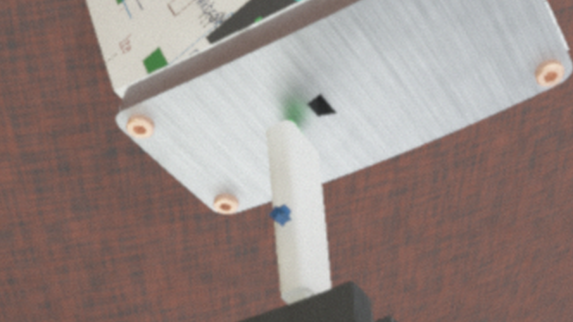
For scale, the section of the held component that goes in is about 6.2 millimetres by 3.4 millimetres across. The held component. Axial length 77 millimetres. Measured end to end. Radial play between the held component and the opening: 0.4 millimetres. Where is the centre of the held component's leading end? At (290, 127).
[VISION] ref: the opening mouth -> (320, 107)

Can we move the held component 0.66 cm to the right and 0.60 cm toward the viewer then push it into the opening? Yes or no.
No. Swing the held component's tail end 5.5° to the left and 5.1° away from the viewer, pivoting on its tip. Then make that move, and slide it straight in.
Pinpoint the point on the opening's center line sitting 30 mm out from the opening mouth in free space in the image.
(320, 218)
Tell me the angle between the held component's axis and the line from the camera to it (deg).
42.7°
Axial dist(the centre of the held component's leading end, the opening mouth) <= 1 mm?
Yes
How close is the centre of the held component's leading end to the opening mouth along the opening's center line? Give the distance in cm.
0.07 cm
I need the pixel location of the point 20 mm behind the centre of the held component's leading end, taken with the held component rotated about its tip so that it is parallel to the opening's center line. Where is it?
(287, 198)
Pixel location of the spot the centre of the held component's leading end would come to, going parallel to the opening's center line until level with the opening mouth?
(290, 125)
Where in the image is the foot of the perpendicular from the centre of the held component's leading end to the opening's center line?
(320, 109)
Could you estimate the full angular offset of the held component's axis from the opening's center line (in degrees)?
7.5°
